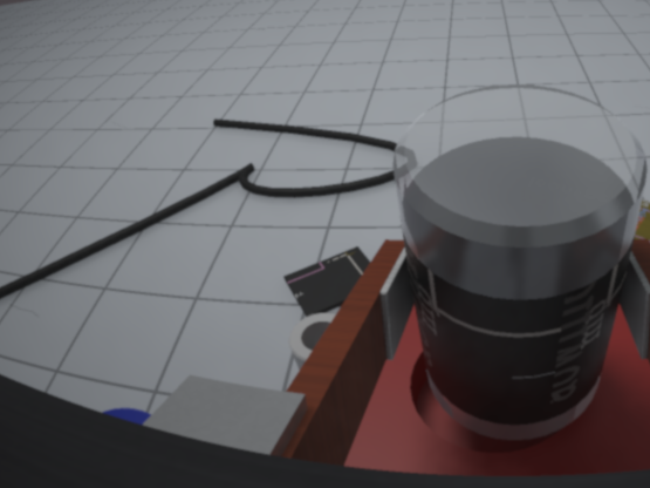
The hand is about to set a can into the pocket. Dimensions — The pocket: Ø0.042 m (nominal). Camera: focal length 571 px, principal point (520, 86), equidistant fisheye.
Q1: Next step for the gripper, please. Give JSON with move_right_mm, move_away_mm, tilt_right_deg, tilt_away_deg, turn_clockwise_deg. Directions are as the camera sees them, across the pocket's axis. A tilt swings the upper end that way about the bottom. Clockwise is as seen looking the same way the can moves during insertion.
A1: {"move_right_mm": -4.4, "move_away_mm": -0.4, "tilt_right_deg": -1, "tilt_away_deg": 6, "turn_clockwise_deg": 0}
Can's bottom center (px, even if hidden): (513, 367)
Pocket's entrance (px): (496, 380)
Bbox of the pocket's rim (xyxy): [410, 318, 581, 452]
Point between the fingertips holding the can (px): (516, 269)
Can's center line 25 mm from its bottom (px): (515, 306)
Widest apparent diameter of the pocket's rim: 172 px
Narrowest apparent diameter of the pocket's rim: 134 px
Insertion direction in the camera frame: [0.00, 0.91, 0.42]
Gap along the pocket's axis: 4.6 mm
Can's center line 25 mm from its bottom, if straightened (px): (513, 297)
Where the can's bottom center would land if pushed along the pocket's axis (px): (513, 378)
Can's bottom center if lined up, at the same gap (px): (495, 369)
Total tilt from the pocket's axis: 6°
